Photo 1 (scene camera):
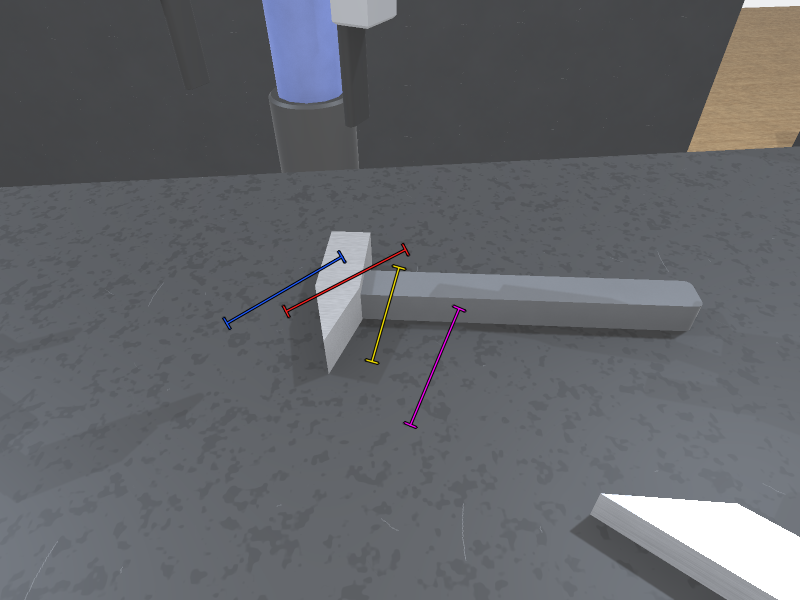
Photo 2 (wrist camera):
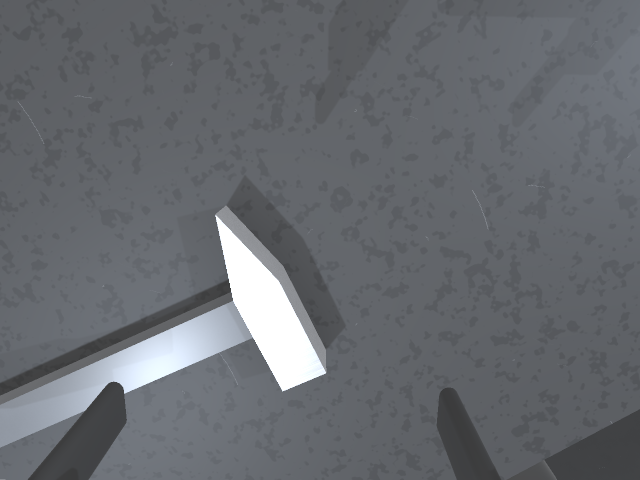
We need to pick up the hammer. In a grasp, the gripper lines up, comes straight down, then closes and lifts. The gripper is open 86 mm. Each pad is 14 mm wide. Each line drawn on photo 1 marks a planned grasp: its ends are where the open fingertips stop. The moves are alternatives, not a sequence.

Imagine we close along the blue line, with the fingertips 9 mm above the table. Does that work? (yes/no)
no

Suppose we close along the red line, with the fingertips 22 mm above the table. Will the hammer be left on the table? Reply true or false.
false
